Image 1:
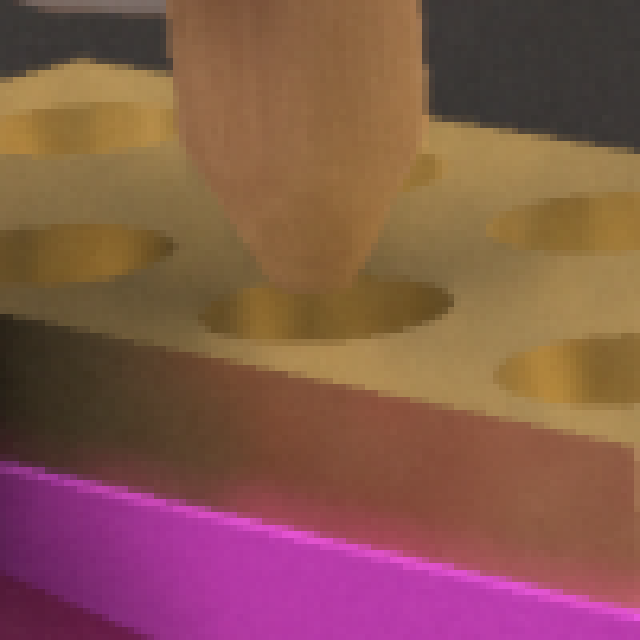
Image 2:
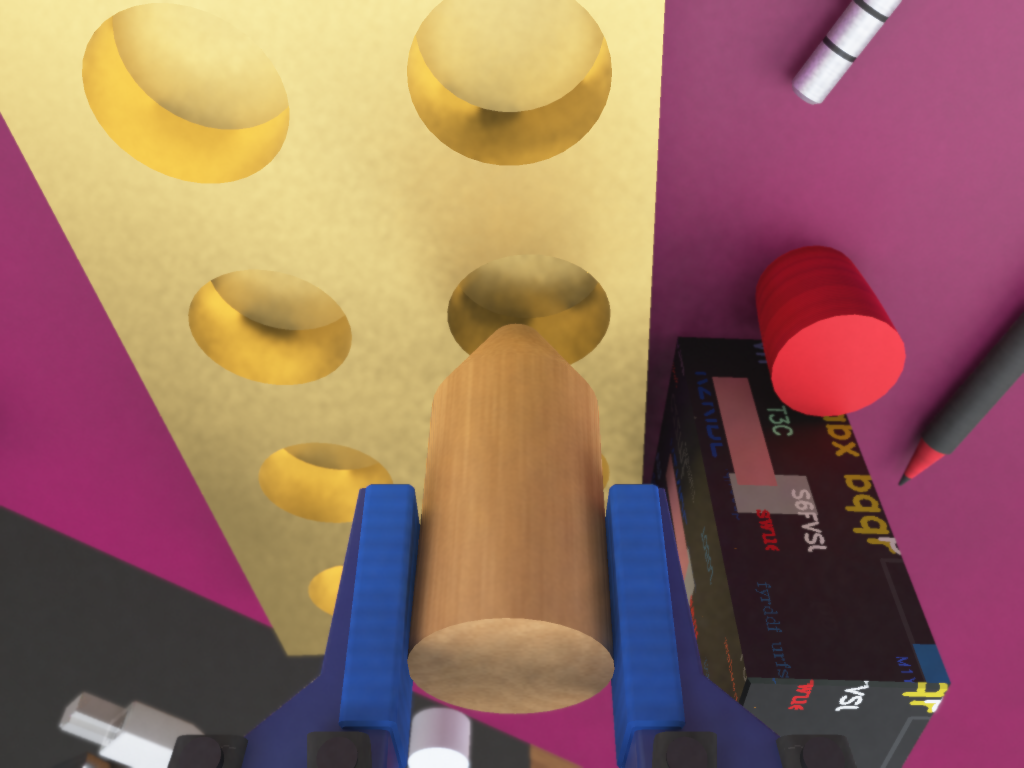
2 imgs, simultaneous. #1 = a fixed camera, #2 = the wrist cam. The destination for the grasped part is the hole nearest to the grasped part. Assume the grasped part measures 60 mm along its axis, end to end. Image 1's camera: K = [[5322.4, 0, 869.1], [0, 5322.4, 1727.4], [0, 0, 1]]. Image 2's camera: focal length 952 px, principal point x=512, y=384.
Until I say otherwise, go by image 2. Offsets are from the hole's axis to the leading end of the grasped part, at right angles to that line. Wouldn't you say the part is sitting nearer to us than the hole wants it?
No
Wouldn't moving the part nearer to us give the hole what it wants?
Yes
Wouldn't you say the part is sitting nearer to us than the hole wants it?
No
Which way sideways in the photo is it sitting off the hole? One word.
left
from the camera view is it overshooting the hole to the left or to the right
to the left
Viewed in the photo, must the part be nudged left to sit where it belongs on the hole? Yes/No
No
